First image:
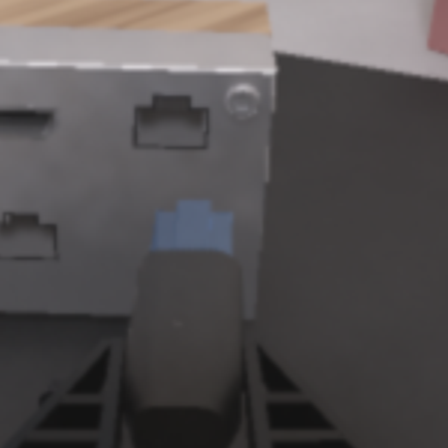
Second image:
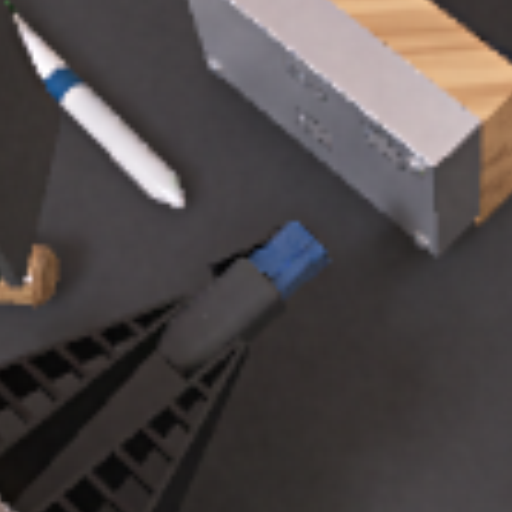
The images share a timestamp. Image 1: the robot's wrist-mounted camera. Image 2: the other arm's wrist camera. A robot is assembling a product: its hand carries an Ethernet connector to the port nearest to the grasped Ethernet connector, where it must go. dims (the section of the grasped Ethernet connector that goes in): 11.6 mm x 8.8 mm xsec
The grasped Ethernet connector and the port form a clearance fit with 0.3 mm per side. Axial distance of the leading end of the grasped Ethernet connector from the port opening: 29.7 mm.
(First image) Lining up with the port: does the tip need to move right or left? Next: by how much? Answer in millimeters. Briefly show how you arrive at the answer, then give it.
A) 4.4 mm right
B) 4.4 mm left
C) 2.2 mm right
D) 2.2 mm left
Tip at [194, 228], port at [171, 127]
Gap along the axis ≈ 29.7 mm
Pushed straight in, it lands at [195, 140]
Its miss has a component of 24.5 px right
Scale that way ≈ 5.59 px/mm
Offset = 24.5 / 5.59 = 4.4 mm
Answer: B

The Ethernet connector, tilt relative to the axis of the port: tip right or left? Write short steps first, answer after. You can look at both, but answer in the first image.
Tip at [194, 228]
30 mm back along its center line: [185, 359]
If it were straight, that would be at [193, 353]
The difference has a component of 7.6 px left
At about 7.75 px/mm, that's 7.6 / 7.75 = 1.0 mm
Its tail end leans asin(1.0 / 30) = 2° that way, so its tip points right
Answer: right

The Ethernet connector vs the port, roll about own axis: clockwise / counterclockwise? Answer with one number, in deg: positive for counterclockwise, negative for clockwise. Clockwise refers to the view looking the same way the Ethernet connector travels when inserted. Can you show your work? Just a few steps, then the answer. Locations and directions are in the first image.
Across its tip, its midline runs from [156, 228] to [231, 229]
Matched to the port, that would run from [156, 226] to [231, 230]
So it's rolled about 2° counterclockwise
Answer: 2

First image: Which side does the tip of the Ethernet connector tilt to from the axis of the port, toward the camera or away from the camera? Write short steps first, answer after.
Tip at [194, 228]
30 mm back along its center line: [185, 359]
If it were straight, that would be at [193, 353]
The difference has a component of 6.2 px away from the camera
At about 6.02 px/mm, that's 6.2 / 6.02 = 1.0 mm
Its tail end leans asin(1.0 / 30) = 2° that way, so its tip points toward the camera
Answer: toward

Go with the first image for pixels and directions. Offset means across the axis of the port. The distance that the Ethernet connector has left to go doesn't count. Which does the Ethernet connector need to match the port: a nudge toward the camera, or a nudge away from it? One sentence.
It needs a nudge toward the camera.

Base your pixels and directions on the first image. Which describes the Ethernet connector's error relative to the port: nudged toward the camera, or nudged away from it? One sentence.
It's nudged away from the camera.

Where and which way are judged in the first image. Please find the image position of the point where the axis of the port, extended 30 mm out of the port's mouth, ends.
[166, 216]

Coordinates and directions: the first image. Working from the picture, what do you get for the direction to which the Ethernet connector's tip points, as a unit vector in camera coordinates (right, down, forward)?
[0.06, -0.56, 0.83]

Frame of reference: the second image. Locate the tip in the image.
[311, 240]

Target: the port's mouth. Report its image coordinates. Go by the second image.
[383, 146]

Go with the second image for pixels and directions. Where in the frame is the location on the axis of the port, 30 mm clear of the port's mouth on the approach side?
[297, 225]

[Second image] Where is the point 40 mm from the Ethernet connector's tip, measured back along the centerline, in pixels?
[186, 353]

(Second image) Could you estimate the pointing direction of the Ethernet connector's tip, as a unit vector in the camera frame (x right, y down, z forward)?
[0.69, -0.64, 0.34]

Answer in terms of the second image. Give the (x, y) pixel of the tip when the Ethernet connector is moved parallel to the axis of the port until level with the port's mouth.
[396, 161]
